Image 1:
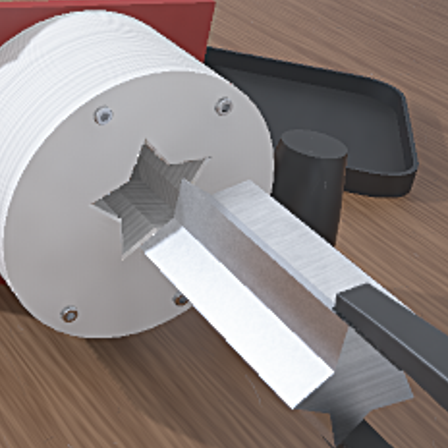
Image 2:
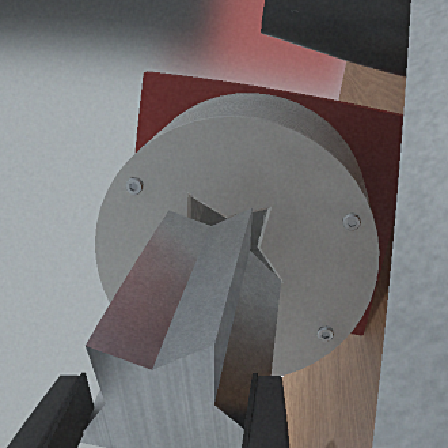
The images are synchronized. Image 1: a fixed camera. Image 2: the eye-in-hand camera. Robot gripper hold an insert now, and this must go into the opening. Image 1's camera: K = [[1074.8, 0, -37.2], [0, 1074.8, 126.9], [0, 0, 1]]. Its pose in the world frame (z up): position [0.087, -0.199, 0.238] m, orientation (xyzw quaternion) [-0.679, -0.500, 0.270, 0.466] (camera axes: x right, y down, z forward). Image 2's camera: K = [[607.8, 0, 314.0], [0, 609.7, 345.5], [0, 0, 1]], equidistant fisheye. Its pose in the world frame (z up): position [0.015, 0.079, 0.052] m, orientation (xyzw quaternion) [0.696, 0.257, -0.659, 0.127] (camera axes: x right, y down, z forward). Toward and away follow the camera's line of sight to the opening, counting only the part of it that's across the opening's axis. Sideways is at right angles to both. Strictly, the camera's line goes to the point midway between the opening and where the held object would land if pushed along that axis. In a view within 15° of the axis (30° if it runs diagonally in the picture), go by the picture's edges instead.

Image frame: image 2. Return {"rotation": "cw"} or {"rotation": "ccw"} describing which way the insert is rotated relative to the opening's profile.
{"rotation": "ccw"}
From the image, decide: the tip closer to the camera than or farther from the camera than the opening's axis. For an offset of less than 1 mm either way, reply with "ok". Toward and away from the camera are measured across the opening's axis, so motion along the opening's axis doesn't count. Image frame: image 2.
closer
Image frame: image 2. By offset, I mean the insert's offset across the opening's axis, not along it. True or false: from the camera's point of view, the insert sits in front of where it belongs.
True
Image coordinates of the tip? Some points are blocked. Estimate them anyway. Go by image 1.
(200, 228)
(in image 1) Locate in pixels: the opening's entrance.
(153, 199)
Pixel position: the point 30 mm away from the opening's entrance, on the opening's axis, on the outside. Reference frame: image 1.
(200, 245)
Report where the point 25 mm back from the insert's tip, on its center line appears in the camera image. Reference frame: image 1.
(244, 269)
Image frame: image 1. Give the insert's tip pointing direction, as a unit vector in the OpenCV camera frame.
[-0.36, -0.43, 0.83]
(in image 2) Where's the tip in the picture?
(214, 262)
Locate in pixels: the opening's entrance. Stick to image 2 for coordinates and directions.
(222, 252)
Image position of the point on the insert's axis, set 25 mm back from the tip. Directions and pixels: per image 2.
(201, 297)
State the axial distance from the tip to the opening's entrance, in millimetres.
21
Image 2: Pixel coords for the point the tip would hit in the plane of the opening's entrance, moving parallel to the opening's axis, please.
(223, 238)
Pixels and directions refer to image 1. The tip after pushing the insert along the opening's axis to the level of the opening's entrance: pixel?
(167, 197)
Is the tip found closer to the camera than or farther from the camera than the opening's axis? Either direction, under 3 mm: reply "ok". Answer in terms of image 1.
farther
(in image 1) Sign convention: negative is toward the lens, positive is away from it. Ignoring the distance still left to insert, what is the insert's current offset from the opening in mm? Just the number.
4
